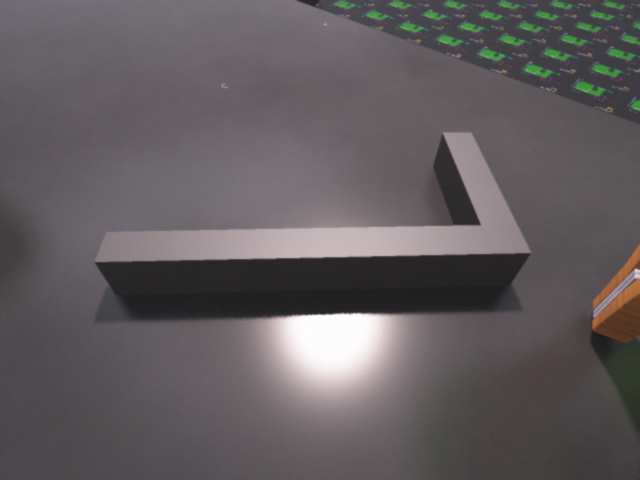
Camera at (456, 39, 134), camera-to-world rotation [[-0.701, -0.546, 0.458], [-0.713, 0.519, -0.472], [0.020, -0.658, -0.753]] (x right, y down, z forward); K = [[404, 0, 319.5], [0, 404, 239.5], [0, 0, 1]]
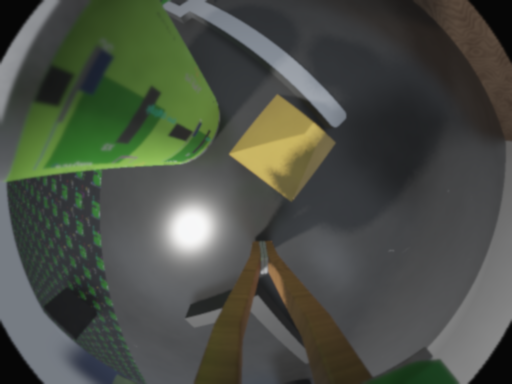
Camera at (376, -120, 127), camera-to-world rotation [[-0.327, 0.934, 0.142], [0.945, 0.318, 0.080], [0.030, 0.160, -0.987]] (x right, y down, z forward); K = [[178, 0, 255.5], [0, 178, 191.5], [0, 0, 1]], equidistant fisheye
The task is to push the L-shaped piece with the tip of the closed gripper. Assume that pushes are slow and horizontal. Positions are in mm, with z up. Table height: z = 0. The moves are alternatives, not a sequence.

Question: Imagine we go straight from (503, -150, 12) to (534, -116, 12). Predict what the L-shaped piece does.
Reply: It slides, and turns counterclockwise by about 10° (seen from above).

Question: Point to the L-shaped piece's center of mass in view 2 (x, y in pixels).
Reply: (269, 328)

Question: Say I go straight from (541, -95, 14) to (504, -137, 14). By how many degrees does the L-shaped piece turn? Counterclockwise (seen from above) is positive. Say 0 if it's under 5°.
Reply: -16

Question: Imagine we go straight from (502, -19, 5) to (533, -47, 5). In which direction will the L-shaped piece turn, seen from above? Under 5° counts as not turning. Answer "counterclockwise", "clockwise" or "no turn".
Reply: clockwise

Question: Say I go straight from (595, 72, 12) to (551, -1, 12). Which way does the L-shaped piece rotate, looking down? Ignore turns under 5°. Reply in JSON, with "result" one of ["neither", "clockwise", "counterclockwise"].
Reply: {"result": "neither"}

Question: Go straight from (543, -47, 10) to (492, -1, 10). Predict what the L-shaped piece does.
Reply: It slides, and turns counterclockwise by about 35° (seen from above).

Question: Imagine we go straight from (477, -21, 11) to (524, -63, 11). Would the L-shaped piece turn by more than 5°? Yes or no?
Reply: Yes

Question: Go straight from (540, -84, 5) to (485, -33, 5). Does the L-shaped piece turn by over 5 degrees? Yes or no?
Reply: Yes
